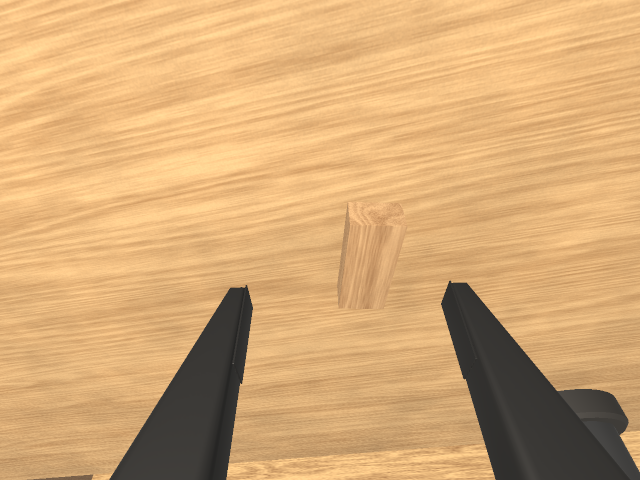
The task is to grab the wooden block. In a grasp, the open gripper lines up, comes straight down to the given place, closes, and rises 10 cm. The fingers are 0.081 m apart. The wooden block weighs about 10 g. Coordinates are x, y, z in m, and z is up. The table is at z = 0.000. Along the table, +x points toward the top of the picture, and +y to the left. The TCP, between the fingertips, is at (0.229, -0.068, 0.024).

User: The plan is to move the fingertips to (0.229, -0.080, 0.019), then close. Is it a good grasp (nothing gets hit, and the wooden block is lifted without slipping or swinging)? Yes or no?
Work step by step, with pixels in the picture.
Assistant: Open fingertips: (280, 286) and (471, 282)
Their height above the table: 0.019 m
Way in: clear.
Between the pads: nothing. They close 0.005 m short of it.
Answer: No
